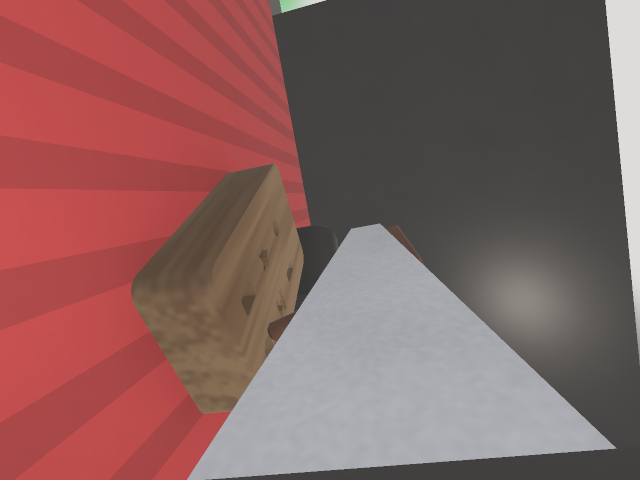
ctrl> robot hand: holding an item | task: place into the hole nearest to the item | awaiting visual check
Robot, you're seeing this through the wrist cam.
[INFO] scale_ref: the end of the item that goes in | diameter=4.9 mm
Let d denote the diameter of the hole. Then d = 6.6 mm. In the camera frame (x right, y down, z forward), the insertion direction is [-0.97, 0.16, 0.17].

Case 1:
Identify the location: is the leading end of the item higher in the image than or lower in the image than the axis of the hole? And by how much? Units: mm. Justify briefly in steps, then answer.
Leading end at [270, 333], hole at [270, 349]
Gap along the axis ≈ 0.6 mm
Pushed straight in, it lands at [268, 333]
Its miss has a component of 15.9 px up in the image
Scale that way ≈ 4.26 px/mm
Offset = 15.9 / 4.26 = 3.7 mm
Final answer: higher, 3.7 mm
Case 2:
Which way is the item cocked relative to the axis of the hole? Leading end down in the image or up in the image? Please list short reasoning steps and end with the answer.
Leading end at [270, 333]
10 mm back along its center line: [307, 317]
If it were straight, that would be at [310, 328]
The difference has a component of 11.6 px up in the image
At about 4.27 px/mm, that's 11.6 / 4.27 = 2.7 mm
Its rear end leans asin(2.7 / 10) = 16° that way, so its leading end points down in the image
Final answer: down
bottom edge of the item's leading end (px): [272, 339]
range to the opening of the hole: 9.0 cm
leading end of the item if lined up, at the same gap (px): [272, 349]
